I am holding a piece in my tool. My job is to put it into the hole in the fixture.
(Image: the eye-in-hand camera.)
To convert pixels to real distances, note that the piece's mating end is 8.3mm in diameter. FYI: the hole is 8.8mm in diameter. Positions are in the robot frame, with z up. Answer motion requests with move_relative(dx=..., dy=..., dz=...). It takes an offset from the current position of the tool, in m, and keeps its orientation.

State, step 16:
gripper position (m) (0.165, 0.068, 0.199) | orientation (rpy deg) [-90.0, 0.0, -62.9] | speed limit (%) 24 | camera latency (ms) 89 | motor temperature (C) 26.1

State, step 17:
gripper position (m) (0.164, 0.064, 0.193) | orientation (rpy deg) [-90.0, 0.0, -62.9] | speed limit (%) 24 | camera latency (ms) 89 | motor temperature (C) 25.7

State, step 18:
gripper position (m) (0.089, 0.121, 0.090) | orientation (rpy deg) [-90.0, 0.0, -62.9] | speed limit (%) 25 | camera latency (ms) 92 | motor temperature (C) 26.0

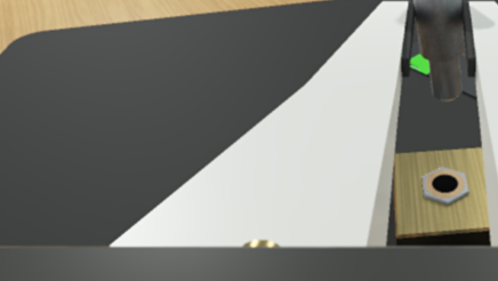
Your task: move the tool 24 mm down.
move_relative(dx=0.000, dy=0.000, dz=-0.024)

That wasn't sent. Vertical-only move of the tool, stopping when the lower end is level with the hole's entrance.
move_relative(dx=0.000, dy=0.000, dz=-0.043)
